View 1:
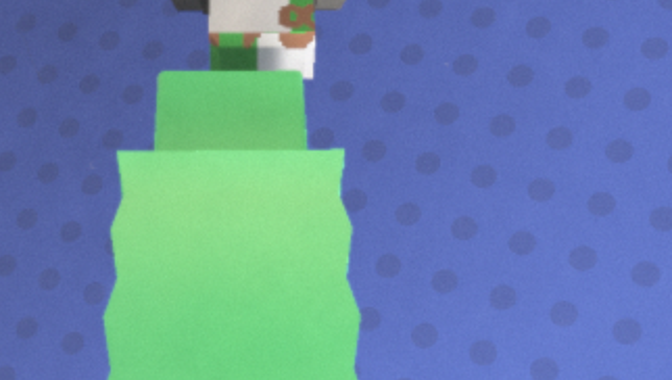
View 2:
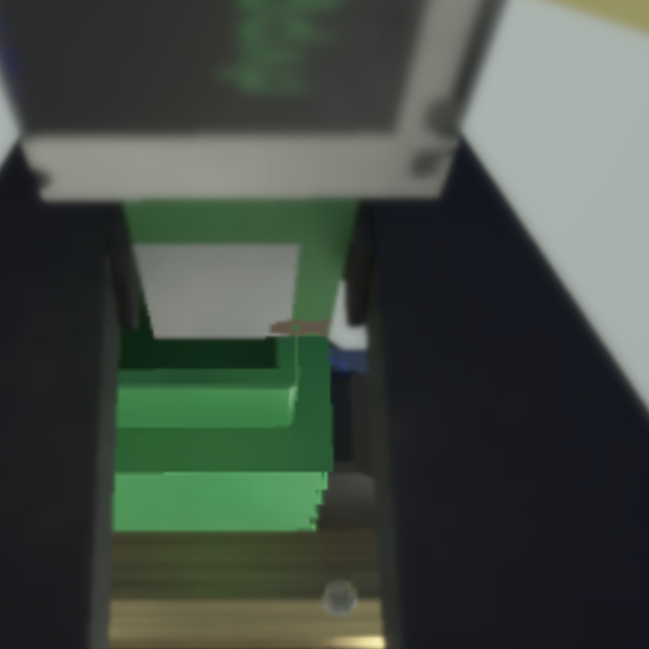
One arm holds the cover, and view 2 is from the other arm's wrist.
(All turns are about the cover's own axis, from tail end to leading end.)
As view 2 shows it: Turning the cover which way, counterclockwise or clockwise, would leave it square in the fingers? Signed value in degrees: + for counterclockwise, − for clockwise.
0

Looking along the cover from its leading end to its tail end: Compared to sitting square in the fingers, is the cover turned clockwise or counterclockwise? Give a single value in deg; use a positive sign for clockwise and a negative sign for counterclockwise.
0
